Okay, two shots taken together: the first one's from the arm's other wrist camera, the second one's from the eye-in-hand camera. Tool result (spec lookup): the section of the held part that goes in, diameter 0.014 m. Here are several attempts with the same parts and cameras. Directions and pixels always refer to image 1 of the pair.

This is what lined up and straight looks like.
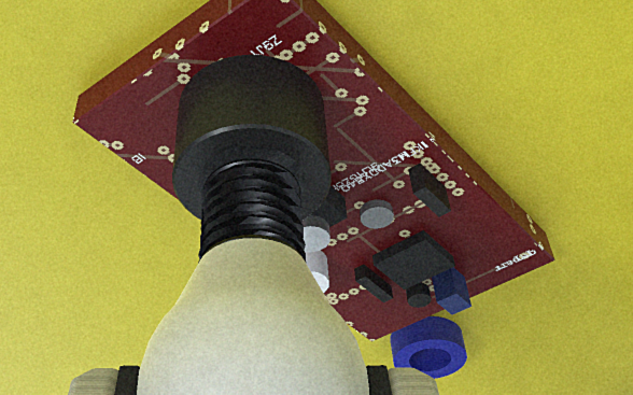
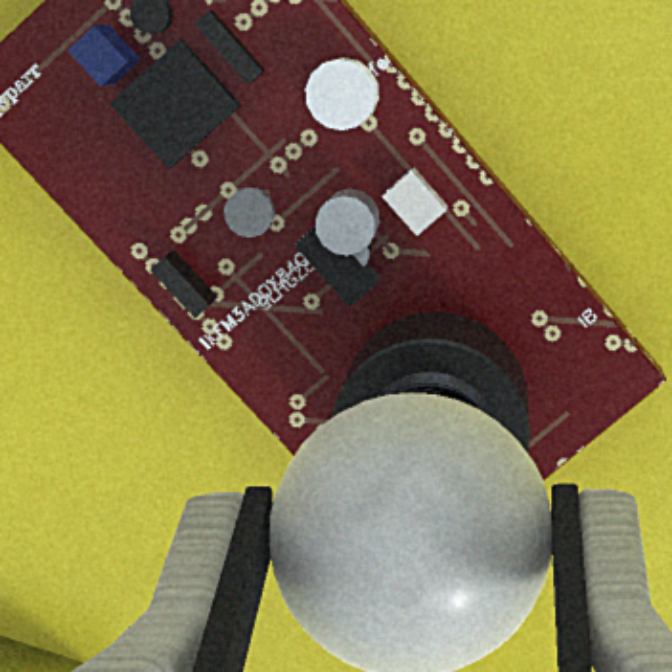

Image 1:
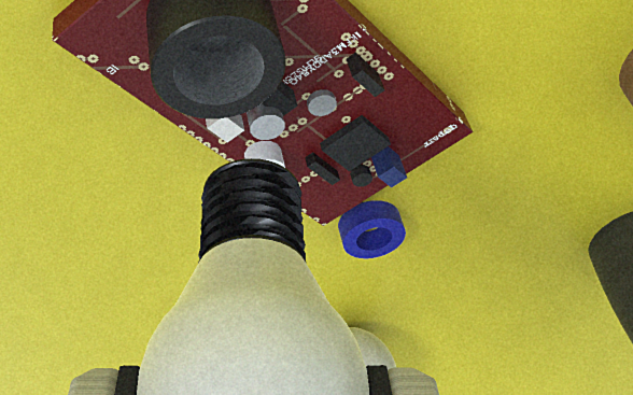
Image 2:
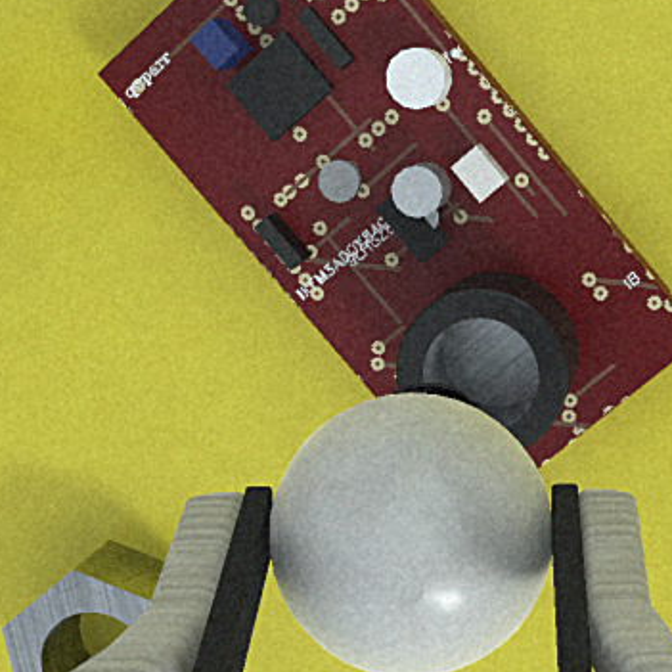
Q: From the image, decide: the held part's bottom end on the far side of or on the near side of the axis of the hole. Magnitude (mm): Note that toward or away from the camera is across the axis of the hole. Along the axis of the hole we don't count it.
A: Near side, 1 mm
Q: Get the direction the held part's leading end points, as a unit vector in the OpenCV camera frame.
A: [0.01, -0.64, 0.77]

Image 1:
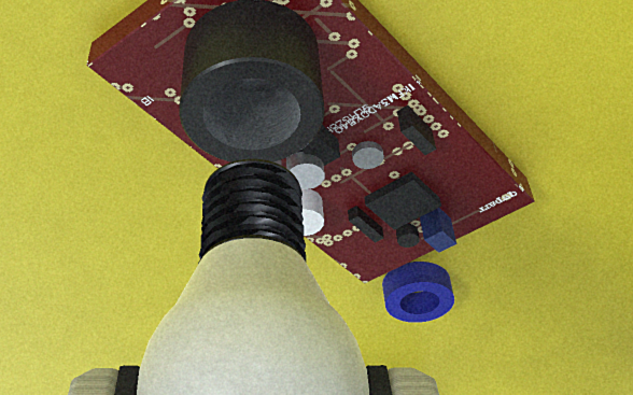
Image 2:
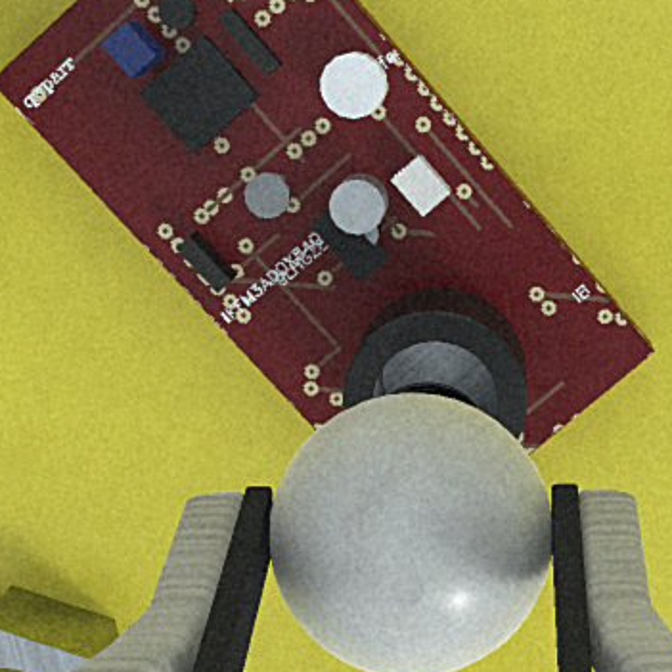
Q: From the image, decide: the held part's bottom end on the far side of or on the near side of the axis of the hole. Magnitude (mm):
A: 0 mm
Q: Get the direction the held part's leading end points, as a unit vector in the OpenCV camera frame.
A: [0.01, -0.64, 0.77]

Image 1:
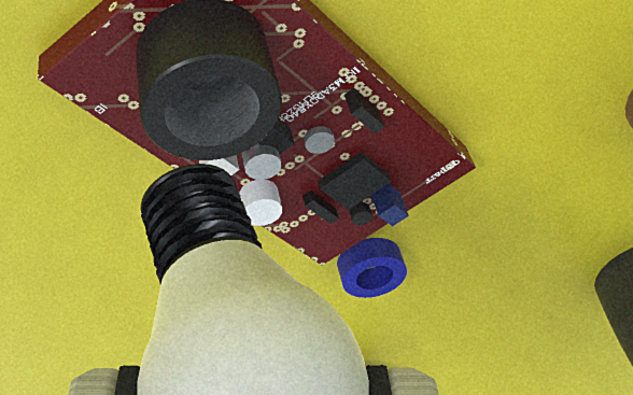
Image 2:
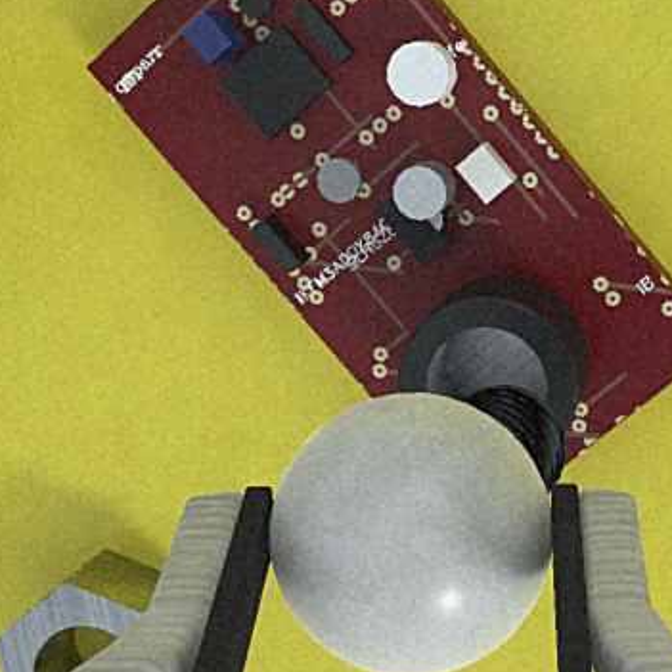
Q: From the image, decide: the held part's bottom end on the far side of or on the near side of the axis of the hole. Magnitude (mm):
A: Near side, 2 mm
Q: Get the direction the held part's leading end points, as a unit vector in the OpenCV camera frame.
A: [-0.29, -0.61, 0.74]

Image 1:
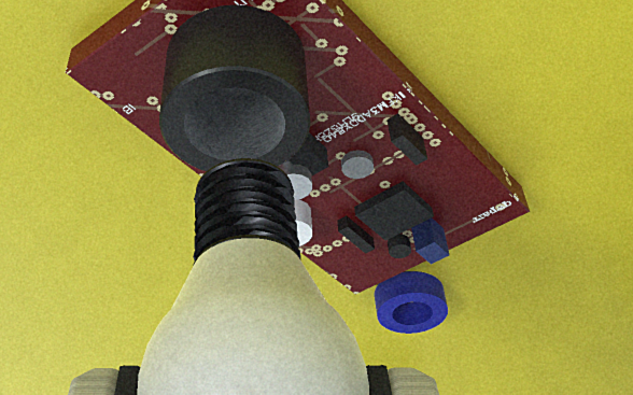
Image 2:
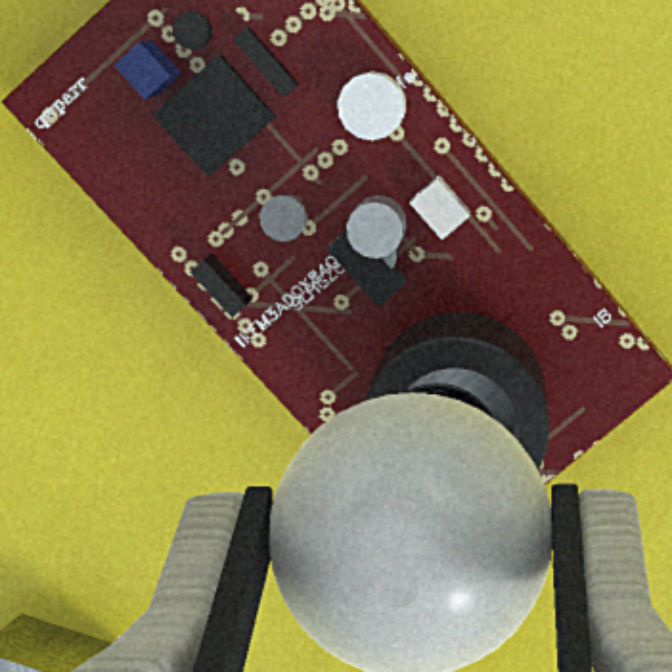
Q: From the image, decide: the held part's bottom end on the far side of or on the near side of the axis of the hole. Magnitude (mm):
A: Far side, 2 mm
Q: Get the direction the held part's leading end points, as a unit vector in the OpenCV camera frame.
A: [-0.03, -0.64, 0.76]

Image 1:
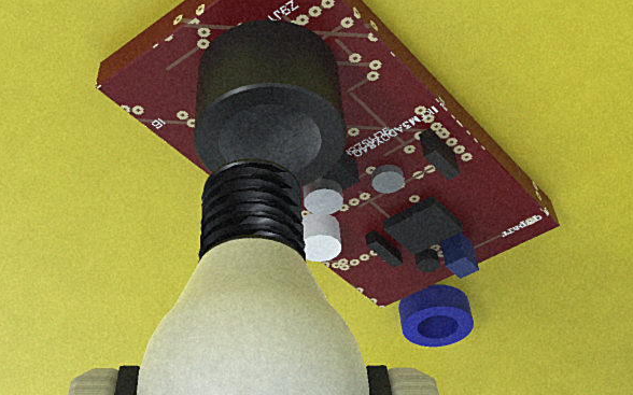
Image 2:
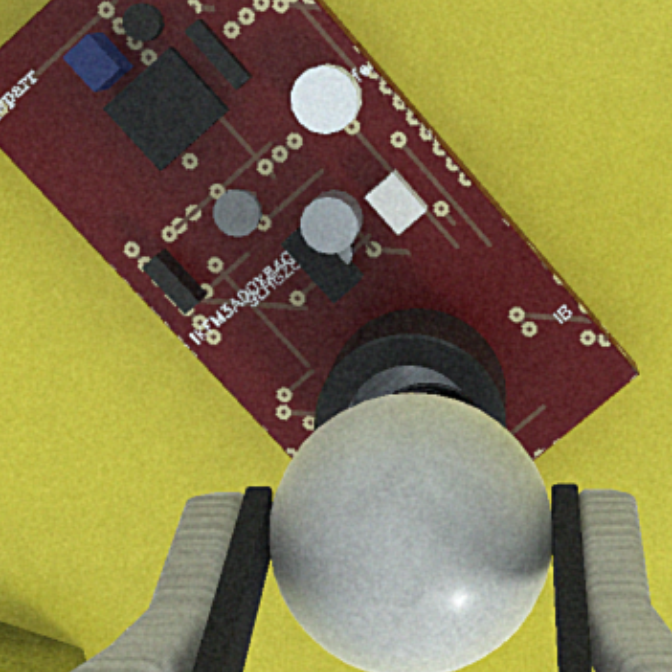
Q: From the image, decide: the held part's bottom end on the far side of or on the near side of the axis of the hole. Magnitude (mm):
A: Far side, 1 mm
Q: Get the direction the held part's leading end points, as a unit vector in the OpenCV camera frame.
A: [0.01, -0.64, 0.77]
